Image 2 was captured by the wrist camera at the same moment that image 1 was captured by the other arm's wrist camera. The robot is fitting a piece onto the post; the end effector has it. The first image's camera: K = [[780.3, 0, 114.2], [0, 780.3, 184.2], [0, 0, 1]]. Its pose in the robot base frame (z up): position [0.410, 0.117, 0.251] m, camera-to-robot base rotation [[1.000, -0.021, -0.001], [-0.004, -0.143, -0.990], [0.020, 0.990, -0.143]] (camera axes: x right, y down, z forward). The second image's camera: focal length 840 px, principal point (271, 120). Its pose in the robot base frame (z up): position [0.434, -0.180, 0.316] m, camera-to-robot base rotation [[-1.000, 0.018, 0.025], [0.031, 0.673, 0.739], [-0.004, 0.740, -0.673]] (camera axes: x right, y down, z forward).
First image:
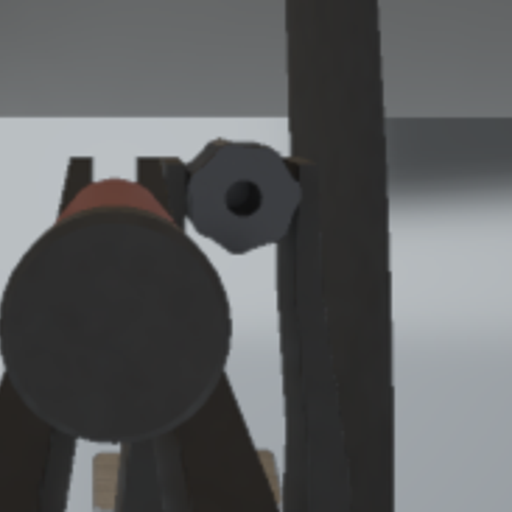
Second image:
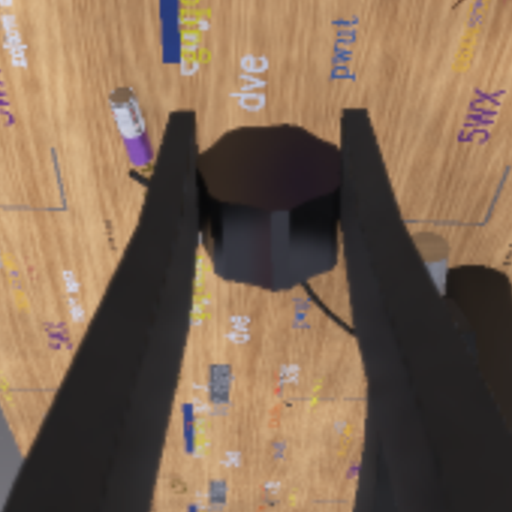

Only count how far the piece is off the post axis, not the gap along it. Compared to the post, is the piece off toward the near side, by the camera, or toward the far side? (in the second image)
Toward the near side, 3.9 mm.
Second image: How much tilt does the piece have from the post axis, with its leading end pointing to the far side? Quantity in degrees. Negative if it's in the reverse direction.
-4
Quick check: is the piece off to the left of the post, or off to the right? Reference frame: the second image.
It's off to the left.
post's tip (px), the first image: (114, 196)
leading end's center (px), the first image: (243, 198)
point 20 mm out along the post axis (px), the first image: (114, 191)
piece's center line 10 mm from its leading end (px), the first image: (235, 192)
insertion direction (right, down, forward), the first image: [0.00, 0.04, -1.00]
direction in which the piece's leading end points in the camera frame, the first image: [0.02, 0.12, -0.99]
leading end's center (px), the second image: (271, 242)
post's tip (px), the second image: (427, 246)
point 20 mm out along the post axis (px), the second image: (437, 162)
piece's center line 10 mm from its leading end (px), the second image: (270, 198)
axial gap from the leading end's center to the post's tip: 2.9 mm
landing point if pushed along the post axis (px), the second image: (271, 254)
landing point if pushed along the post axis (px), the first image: (245, 199)
